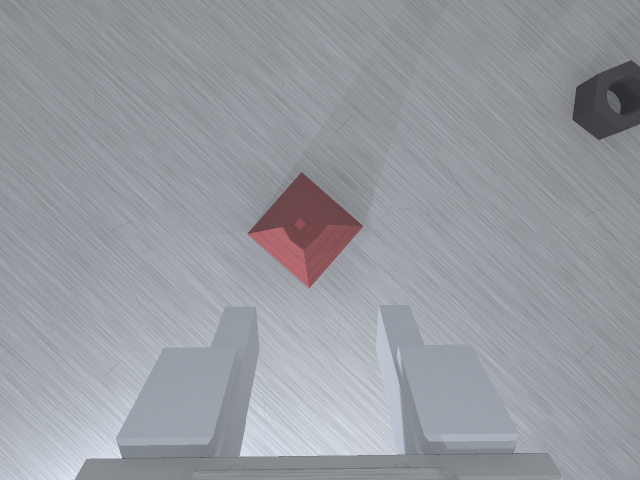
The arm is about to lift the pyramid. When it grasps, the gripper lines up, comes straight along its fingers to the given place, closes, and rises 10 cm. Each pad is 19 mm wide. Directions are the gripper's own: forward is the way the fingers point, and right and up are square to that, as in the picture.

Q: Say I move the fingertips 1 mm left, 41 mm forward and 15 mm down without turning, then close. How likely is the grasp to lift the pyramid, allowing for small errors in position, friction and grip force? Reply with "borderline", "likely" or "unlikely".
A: unlikely
